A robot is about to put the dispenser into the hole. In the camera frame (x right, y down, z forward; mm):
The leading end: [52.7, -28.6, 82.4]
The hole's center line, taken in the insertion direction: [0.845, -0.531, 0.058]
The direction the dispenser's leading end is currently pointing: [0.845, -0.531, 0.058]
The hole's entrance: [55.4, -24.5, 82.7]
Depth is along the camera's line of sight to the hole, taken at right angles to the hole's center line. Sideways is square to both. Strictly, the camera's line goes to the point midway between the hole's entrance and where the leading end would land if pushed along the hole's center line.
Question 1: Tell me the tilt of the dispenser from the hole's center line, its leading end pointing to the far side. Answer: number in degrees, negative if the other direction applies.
0.0

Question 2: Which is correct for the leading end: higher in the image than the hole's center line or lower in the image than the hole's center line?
Higher

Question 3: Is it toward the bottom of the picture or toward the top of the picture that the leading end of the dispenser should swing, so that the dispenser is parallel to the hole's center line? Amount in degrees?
0.0 degrees

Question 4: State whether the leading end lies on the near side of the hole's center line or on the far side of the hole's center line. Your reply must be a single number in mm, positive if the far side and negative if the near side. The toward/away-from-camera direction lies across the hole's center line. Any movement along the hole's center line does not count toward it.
-1
